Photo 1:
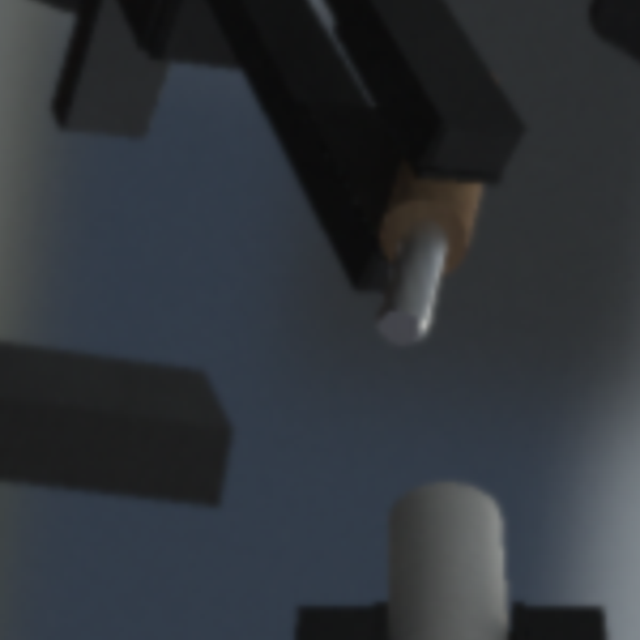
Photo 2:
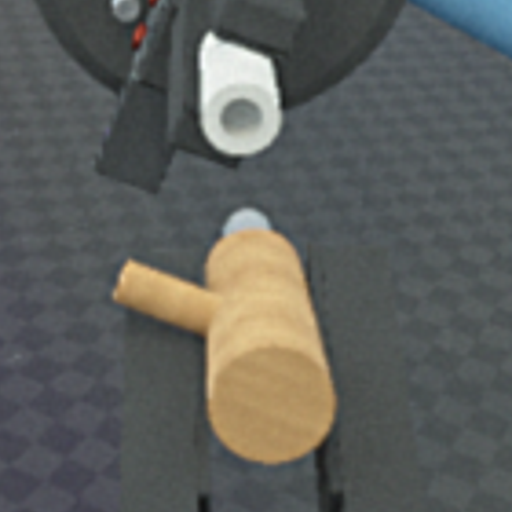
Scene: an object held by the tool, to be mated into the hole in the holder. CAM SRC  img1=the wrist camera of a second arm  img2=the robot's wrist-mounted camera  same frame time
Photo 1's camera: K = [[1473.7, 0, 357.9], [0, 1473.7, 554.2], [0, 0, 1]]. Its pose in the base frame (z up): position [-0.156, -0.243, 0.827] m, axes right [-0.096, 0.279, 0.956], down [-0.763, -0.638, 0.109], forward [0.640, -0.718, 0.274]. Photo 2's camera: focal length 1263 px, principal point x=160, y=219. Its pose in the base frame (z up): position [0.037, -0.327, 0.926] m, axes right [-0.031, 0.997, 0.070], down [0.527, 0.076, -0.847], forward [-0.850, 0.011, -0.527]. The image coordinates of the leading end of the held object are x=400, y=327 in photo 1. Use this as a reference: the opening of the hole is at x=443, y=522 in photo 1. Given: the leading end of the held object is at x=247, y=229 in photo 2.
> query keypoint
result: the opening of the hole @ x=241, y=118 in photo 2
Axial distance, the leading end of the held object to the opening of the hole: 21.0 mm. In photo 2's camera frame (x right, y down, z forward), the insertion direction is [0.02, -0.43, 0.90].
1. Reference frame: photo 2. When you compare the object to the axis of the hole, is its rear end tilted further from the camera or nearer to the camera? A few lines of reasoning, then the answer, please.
Leading end at x=247, y=229
30 mm back along its center line: x=262, y=342
If it were straight, that would be at x=263, y=407
The difference has a component of 61.2 px nearer to the camera
At about 11.75 px/mm, that's 61.2 / 11.75 = 5.2 mm
Its rear end leans asin(5.2 / 30) = 10° that way, so its leading end points further from the camera
=> Nearer

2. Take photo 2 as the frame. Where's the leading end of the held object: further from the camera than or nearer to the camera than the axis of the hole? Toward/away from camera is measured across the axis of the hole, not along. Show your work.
Photo 2: leading end at x=247, y=229, hole at x=241, y=118
Photo 1: leading end at x=400, y=327, hole at x=443, y=522
Let g be the gap along the axis, d the offset away from photo 2's camera, and s the offset to the right in photo 2
s ≈ -0.5 mm
In photo 2 it looks 10.5 mm out along the axis: 0.35 g + 0.94 d = 10.5
In photo 1 it looks 16.2 mm out along the axis: 0.73 g + 0.35 d + 0.59 s = 16.2
Solving: g = 21.0 mm, d = 3.4 mm
=> Further
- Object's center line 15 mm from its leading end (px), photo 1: x=426, y=231
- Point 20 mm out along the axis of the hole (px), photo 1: x=438, y=346
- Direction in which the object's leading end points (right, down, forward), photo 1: [-0.18, 0.69, -0.70]
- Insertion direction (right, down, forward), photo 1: [-0.01, 0.74, -0.67]
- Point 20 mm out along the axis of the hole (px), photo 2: x=248, y=193
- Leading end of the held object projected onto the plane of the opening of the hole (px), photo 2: x=239, y=147
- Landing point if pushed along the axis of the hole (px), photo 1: x=401, y=511

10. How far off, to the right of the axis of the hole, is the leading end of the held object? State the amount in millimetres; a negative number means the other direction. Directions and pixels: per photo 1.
-3.1

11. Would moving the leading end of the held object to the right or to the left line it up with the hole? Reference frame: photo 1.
Right

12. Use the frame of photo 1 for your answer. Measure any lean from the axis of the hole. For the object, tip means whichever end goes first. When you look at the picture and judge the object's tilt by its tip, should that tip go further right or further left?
The tip should go further right.

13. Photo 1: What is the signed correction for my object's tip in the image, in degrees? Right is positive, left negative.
9°
